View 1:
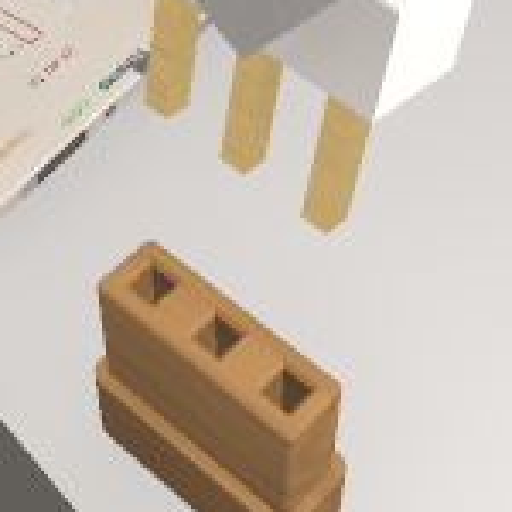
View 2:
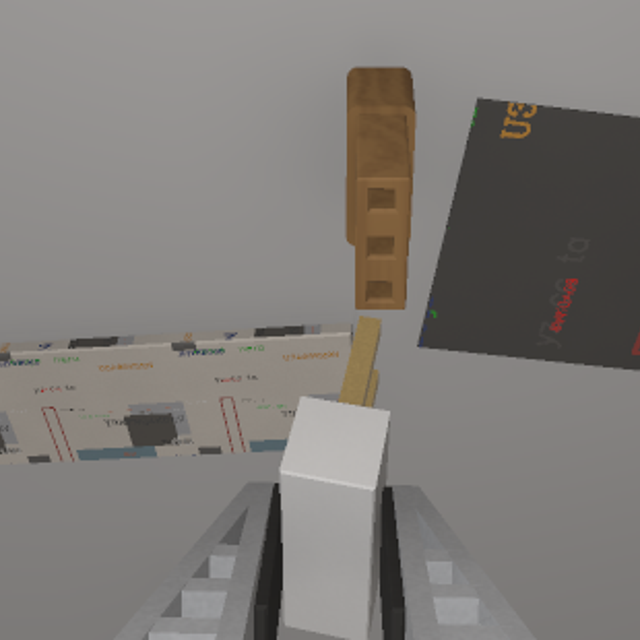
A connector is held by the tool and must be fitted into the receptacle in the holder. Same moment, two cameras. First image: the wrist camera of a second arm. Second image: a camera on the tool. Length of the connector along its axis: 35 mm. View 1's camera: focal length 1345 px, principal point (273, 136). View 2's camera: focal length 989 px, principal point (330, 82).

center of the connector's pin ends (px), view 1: (242, 159)
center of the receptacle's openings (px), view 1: (216, 333)
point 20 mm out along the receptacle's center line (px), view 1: (215, 244)
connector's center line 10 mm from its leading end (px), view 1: (254, 91)
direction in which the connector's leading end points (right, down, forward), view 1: [-0.14, 0.74, 0.66]
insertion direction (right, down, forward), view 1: [-0.03, 0.64, 0.76]
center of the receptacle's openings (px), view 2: (382, 248)
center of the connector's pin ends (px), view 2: (368, 375)
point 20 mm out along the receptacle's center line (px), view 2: (384, 320)
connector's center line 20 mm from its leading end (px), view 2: (346, 475)
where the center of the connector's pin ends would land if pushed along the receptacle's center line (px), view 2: (366, 242)
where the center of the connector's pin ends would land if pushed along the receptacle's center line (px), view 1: (240, 323)
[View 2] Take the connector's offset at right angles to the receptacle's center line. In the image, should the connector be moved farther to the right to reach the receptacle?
Yes
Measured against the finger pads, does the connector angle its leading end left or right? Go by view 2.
right
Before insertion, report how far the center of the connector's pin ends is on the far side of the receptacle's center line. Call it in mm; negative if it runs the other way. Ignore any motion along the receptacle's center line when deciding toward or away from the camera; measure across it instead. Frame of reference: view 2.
-1.4
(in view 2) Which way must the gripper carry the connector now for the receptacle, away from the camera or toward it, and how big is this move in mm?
Away from the camera, 1.4 mm.
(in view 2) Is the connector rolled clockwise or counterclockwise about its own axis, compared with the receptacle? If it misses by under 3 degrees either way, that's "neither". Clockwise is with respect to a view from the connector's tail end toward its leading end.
neither
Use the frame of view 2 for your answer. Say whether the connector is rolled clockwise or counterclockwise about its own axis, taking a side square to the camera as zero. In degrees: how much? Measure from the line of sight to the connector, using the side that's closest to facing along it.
7 degrees counterclockwise
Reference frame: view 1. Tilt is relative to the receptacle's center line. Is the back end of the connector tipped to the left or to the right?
right
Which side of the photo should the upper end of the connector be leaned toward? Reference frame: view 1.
The left.
